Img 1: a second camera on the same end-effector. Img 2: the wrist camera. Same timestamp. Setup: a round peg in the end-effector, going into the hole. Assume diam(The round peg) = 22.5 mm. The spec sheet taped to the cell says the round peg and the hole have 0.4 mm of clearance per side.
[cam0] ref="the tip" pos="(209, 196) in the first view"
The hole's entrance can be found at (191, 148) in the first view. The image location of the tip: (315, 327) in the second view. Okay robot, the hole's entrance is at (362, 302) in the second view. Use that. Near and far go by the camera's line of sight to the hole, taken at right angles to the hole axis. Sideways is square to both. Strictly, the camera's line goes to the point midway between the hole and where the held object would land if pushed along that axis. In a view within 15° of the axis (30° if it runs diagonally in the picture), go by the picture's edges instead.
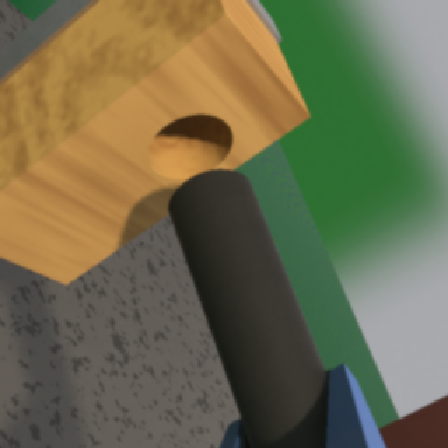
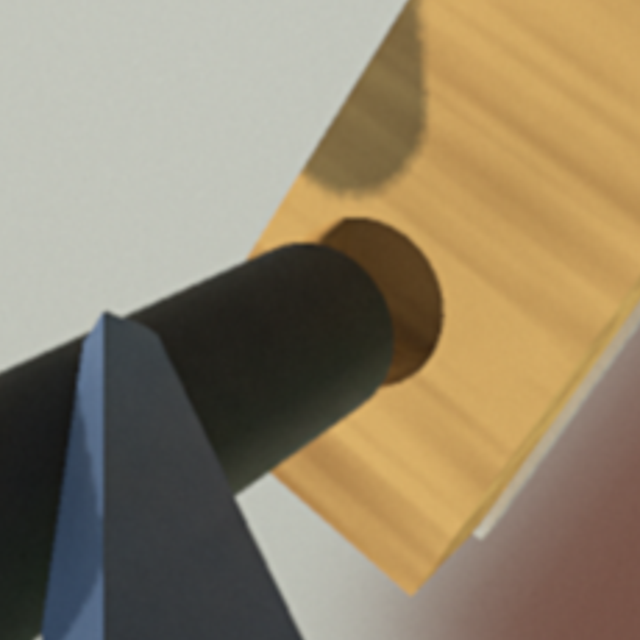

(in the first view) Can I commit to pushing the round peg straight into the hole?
Yes. It's lined up and straight, so slide it straight in.
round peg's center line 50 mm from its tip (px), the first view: (272, 365)
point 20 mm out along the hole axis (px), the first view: (214, 209)
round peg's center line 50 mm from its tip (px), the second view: (120, 439)
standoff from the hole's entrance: 15.6 mm
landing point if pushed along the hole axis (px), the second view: (361, 300)
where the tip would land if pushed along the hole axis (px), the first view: (191, 149)
